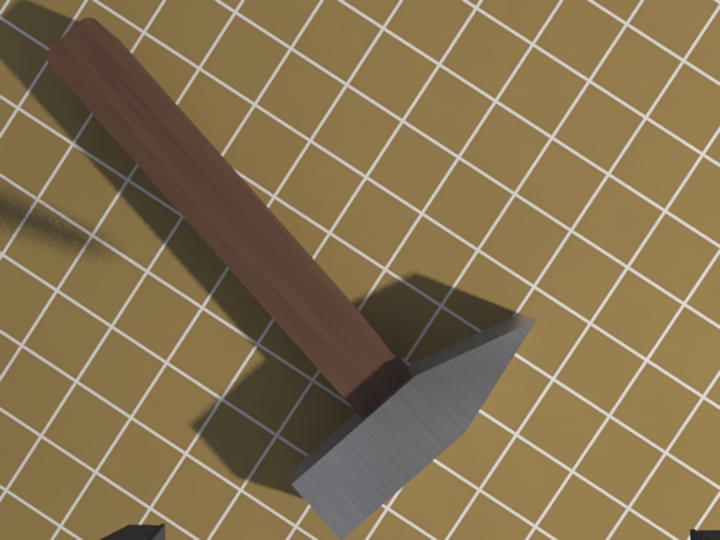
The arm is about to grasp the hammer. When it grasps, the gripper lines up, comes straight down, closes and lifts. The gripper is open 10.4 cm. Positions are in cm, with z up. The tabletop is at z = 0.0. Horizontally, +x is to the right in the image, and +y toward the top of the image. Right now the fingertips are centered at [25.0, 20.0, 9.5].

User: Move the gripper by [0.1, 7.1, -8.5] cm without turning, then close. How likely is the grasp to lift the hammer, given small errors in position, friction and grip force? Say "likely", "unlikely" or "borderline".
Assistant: unlikely

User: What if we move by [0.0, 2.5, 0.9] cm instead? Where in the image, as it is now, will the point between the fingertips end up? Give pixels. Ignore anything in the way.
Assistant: [429, 421]

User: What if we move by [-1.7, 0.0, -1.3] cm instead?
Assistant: [344, 510]
